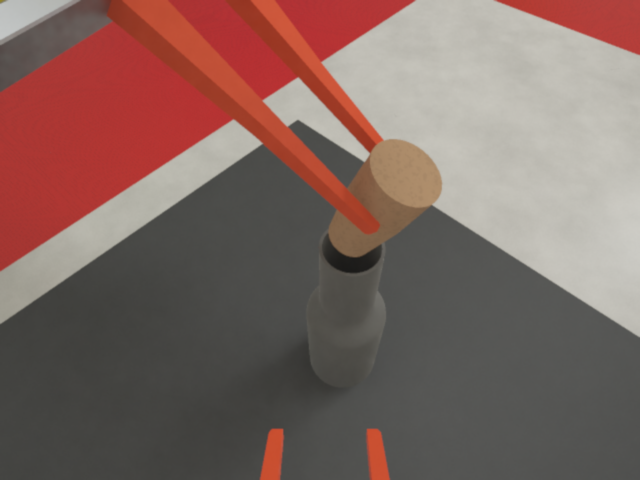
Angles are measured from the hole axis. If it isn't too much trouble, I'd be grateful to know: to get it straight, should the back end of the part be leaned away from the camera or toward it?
Away
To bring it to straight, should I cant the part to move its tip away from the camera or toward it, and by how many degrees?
Tip toward the camera, 4.3°
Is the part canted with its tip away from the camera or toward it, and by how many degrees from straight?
Tip away from the camera, 4.3°
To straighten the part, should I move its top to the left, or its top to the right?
Top to the left
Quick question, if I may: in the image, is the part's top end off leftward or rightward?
It is off 21.1° rightward.
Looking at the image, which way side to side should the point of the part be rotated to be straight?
Right
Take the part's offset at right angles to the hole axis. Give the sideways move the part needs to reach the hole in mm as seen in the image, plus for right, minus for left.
+1 mm
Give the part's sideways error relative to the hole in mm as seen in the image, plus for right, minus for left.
-1 mm
